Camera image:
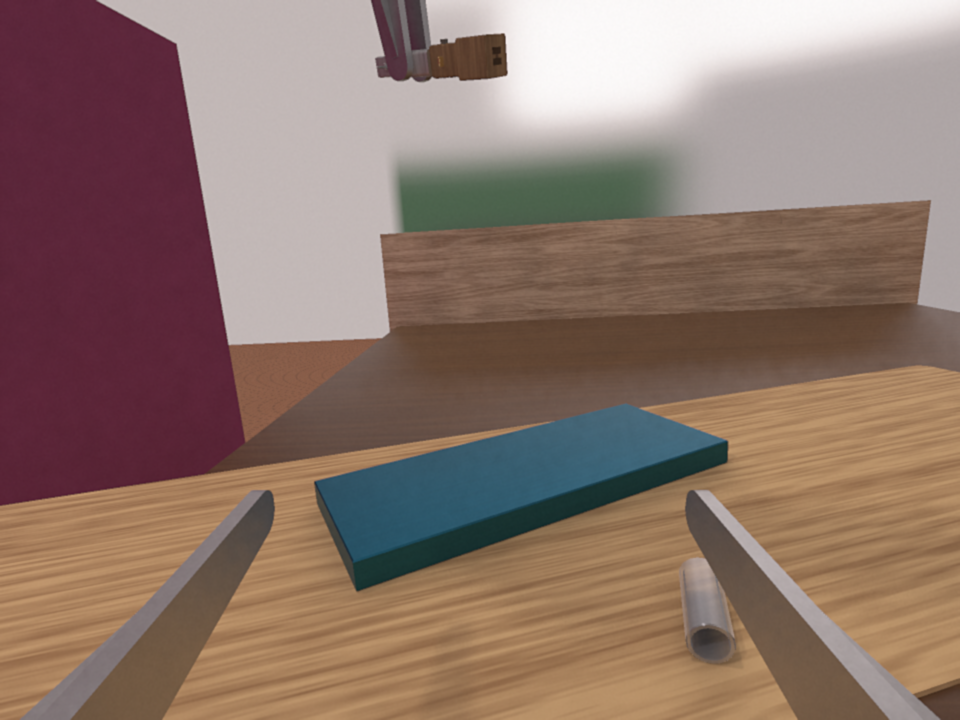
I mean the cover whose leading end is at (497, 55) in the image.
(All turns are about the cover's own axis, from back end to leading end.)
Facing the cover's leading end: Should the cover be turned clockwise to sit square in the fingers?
yes

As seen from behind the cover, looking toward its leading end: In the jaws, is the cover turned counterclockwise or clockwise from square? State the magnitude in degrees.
6° clockwise

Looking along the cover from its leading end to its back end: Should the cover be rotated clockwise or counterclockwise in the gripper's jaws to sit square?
clockwise

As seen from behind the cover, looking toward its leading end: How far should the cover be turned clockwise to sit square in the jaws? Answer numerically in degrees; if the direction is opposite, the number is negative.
-6
